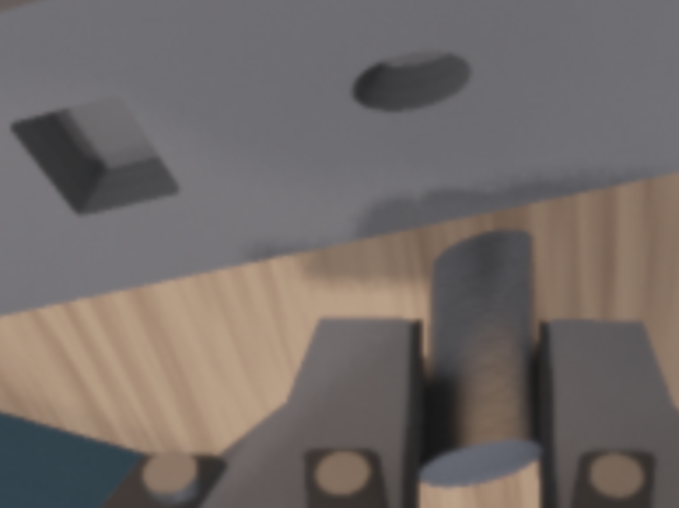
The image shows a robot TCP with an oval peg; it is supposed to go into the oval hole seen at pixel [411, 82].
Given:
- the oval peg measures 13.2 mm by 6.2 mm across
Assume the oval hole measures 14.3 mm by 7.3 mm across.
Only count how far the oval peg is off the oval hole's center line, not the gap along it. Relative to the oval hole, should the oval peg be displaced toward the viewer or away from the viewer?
Toward the viewer
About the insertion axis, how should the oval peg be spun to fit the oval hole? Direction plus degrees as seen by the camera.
CW 10°
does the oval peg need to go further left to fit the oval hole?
yes
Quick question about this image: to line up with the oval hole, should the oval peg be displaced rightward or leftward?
It should be displaced leftward.
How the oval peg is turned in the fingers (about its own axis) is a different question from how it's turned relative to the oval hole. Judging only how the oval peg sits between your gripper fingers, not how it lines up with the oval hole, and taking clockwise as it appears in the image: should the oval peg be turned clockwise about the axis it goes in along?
Yes
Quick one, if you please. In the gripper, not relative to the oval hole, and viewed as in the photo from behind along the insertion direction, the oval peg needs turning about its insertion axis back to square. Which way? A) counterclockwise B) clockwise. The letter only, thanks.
B
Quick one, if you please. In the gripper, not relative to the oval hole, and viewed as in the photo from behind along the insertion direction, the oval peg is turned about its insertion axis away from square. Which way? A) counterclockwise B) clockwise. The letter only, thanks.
A
